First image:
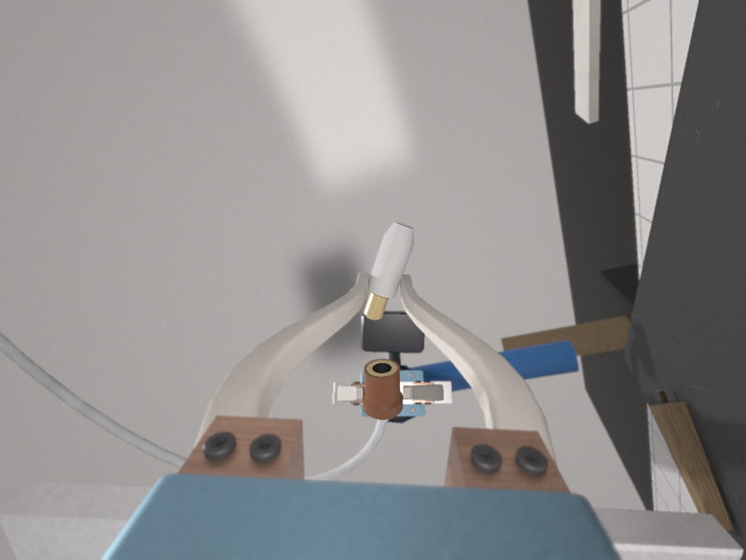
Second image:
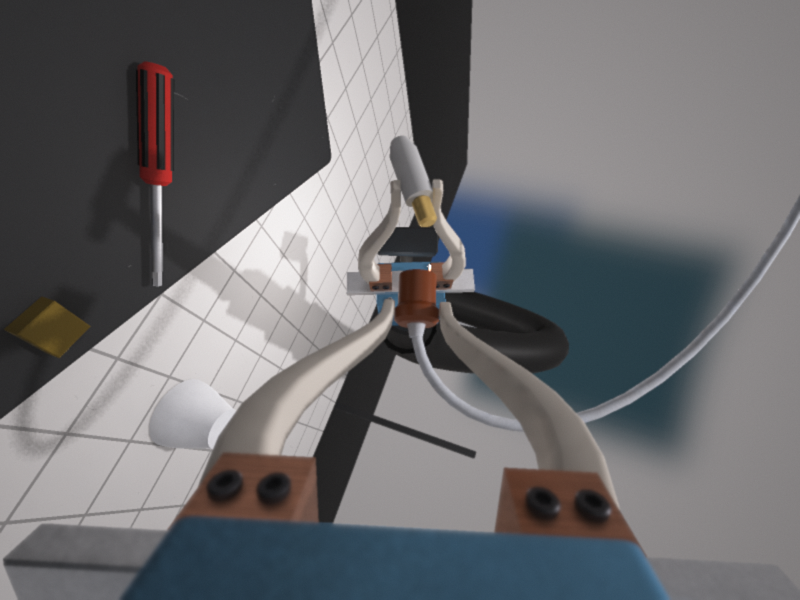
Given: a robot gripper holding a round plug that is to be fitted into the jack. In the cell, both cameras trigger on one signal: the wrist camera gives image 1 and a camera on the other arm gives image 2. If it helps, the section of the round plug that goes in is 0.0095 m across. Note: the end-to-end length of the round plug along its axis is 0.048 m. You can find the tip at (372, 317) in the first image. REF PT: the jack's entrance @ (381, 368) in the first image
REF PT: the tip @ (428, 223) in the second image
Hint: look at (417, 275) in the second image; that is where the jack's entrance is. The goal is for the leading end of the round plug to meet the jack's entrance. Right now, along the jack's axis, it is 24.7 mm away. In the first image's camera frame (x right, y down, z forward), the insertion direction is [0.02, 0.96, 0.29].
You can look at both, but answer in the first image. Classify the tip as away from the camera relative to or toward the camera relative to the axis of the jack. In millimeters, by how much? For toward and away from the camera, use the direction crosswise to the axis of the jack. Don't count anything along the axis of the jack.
away, 6.9 mm
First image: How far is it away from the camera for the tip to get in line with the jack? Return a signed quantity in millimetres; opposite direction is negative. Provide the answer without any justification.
-6.9
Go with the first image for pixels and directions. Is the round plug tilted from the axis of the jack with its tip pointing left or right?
left
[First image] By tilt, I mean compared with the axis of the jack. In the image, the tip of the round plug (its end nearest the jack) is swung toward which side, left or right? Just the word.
left
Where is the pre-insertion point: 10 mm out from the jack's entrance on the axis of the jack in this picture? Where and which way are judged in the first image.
(381, 350)
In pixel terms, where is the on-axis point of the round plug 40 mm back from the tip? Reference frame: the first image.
(398, 241)
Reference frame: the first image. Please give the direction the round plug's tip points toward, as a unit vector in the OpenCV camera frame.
[-0.32, 0.92, 0.24]
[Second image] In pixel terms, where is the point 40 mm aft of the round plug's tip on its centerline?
(403, 154)
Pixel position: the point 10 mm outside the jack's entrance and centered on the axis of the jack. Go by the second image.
(418, 256)
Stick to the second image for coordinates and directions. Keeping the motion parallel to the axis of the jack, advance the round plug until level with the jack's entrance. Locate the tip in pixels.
(427, 271)
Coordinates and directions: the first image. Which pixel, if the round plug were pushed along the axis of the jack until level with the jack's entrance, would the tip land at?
(373, 361)
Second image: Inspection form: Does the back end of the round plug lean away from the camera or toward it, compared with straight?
The back end leans 3.5° toward the camera.
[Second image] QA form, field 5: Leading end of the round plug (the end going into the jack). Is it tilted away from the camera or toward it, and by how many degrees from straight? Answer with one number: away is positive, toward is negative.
3.5°
